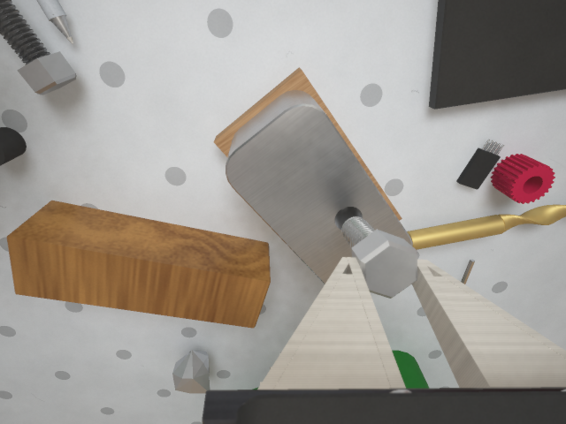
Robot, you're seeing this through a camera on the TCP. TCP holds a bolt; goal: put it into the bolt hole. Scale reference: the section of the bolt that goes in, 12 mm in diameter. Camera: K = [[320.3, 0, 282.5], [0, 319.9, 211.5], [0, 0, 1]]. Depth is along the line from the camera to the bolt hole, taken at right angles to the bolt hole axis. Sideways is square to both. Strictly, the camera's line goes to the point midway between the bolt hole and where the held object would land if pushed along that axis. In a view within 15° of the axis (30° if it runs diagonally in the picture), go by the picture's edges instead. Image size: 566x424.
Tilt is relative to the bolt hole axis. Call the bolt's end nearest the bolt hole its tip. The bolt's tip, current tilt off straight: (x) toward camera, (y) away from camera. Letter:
y
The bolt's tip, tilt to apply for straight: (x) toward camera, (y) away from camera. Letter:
x
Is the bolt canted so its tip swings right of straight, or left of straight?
Left
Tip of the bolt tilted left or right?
Left
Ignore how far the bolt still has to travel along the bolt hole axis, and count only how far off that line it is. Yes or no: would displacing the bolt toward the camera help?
No
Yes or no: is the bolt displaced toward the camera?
Yes
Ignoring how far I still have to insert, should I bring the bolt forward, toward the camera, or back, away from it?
I should bring it back.
